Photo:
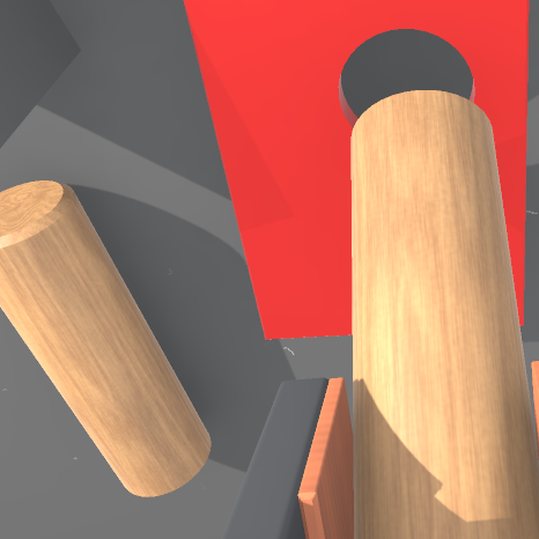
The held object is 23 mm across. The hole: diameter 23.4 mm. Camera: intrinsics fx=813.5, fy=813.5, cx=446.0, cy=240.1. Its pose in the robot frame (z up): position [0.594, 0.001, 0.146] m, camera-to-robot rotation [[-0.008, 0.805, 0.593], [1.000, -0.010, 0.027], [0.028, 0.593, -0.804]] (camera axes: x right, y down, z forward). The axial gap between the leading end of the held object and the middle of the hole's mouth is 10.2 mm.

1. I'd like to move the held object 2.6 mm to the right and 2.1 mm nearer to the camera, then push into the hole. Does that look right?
No. That move goes the wrong way. Swing the held object's back end 3 degrees to the left and 19 degrees nearer to the camera, pivoting on its tip. Move the held object 2.6 mm to the left and 2.1 mm nearer to the camera. Then guide it straight in.
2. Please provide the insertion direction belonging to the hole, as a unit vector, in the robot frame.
[0.00, 0.00, -1.00]
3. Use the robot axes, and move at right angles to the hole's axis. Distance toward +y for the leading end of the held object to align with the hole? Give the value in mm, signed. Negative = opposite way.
-2.5
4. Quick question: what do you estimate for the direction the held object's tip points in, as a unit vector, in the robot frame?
[-0.32, -0.05, -0.94]
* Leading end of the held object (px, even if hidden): (421, 134)
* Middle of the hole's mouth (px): (406, 93)
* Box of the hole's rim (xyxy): [338, 29, 474, 152]
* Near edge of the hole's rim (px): (407, 28)
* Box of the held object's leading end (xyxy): [360, 90, 482, 173]
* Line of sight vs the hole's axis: 26 degrees
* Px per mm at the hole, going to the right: 5.8
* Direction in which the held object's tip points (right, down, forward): [-0.07, -0.82, 0.57]
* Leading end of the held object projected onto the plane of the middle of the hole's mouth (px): (421, 105)
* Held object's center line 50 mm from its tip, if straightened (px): (423, 348)
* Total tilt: 19 degrees
